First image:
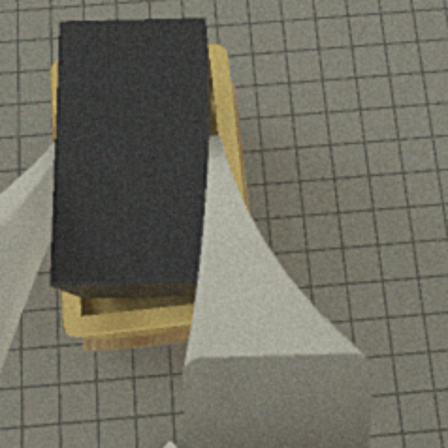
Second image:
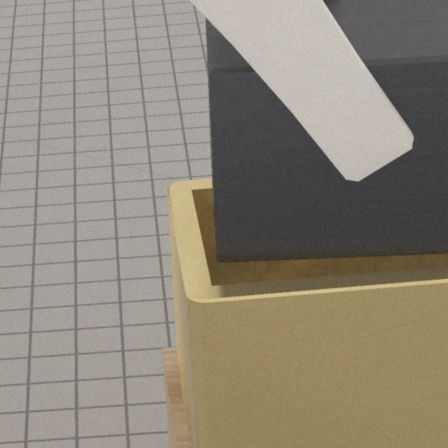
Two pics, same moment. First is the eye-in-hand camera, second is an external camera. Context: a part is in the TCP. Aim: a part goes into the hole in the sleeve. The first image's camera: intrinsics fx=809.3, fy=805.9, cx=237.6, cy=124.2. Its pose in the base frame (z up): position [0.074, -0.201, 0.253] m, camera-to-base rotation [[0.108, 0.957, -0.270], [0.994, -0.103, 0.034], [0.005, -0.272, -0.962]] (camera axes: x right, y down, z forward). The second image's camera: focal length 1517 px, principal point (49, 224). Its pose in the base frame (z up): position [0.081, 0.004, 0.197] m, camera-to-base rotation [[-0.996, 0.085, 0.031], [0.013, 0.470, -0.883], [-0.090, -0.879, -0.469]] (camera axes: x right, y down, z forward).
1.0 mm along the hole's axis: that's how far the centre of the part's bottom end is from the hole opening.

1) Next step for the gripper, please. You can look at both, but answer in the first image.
Turn the part 5 deg anticlockwise, as seen from its rear end. Then slide it straight in.
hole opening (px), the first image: (148, 182)
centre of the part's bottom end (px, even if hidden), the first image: (149, 182)
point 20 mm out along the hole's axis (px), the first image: (138, 162)
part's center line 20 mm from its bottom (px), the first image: (139, 161)
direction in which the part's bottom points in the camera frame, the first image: [0.00, 0.28, 0.96]
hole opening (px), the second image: (369, 220)
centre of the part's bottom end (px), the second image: (368, 216)
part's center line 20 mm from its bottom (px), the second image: (370, 104)
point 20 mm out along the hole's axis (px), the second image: (370, 110)
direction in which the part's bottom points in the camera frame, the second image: [0.09, 0.88, 0.47]
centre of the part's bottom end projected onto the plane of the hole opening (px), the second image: (368, 221)
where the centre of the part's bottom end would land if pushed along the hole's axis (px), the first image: (149, 183)
